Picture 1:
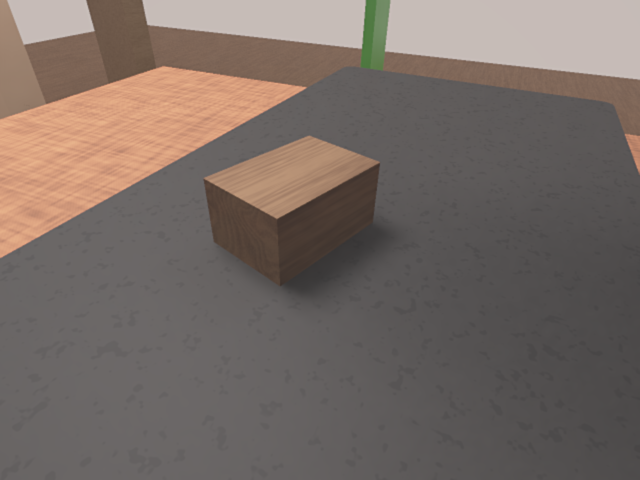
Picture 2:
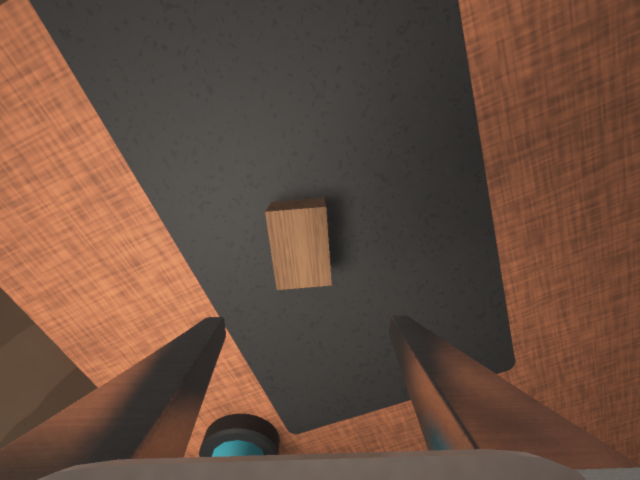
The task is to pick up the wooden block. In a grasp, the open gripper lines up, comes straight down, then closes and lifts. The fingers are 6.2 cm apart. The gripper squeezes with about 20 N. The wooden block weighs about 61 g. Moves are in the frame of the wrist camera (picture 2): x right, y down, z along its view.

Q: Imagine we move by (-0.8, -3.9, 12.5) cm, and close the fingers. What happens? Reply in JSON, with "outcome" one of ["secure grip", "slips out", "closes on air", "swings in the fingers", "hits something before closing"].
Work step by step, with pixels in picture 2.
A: Open fingertips: (267, 231) and (342, 231)
Their height above the table: 1.7 cm
Way in: clear.
The fingers overlap it by 1.7 cm from their tips.
Width at the pads: 4.5 cm
Once gripped, the pads press on it head-on.
Weight: about 61 g
Center of mass: (300, 242), 1.0 cm horizontally from the middle of where it's gripped
The pads can hold that.
Answer: {"outcome": "secure grip"}

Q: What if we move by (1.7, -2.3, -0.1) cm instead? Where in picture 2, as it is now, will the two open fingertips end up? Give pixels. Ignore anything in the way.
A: (271, 265) and (436, 265)

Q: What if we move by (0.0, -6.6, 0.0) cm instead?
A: (225, 148) and (389, 150)

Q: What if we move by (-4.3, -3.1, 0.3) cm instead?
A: (115, 244) and (277, 244)

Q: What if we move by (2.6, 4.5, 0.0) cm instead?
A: (293, 447) and (456, 443)

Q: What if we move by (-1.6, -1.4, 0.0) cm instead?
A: (181, 289) and (347, 288)

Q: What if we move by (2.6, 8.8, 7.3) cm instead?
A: (305, 429) and (402, 426)

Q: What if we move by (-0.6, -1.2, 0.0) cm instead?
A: (208, 294) and (373, 293)
